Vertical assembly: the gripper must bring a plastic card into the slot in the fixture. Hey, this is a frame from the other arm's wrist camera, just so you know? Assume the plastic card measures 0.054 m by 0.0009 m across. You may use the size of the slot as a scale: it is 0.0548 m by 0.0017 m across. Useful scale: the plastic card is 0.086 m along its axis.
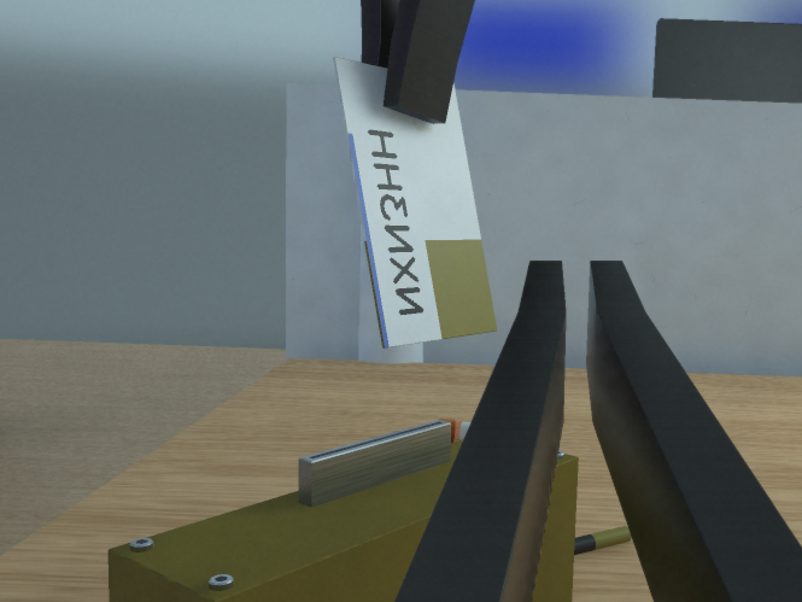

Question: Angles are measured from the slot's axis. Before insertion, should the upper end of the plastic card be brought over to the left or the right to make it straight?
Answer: right
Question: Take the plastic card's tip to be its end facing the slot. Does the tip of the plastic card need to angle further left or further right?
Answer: Further left
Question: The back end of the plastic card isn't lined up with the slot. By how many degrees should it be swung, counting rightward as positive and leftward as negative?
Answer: +11°
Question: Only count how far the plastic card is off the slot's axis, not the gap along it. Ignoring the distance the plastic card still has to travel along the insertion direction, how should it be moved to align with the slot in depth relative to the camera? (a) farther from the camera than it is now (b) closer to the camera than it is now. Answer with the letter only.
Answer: b
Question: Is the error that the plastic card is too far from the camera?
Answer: Yes
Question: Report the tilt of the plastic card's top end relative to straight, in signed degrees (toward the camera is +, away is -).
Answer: -11°
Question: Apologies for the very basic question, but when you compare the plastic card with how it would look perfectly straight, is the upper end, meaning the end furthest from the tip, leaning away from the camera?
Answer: Yes
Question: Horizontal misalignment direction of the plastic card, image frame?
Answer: right
